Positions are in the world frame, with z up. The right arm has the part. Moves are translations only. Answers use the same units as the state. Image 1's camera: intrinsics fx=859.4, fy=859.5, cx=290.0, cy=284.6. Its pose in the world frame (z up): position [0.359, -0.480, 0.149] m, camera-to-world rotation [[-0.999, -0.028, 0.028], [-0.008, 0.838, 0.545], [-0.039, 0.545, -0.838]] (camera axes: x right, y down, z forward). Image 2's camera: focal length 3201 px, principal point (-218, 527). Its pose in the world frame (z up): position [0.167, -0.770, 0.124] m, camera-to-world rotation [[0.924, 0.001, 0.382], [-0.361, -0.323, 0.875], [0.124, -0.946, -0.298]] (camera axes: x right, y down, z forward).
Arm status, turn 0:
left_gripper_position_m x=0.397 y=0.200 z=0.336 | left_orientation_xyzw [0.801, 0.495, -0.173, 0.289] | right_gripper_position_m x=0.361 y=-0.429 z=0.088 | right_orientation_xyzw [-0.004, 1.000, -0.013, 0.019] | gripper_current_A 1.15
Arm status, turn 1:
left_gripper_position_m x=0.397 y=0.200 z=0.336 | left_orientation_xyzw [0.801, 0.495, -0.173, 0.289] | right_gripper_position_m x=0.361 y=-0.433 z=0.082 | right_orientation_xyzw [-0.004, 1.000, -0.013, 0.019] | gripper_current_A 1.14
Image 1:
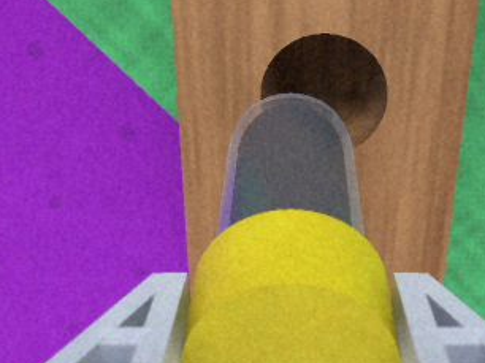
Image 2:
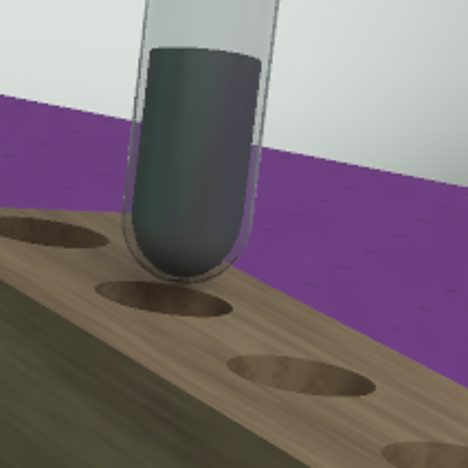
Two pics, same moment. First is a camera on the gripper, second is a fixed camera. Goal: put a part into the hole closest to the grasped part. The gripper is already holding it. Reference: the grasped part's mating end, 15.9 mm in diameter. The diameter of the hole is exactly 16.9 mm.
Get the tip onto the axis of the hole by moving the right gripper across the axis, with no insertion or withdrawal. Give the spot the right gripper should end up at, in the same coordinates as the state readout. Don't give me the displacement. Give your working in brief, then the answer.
Now at x=0.361 y=-0.433 z=0.082
Move by x=-0.004 y=-0.004 z=0.000
x: 0.361 - 0.004 = 0.357
y: -0.433 - 0.004 = -0.437
z: 0.082 + 0.000 = 0.082
Answer: x=0.357 y=-0.437 z=0.082
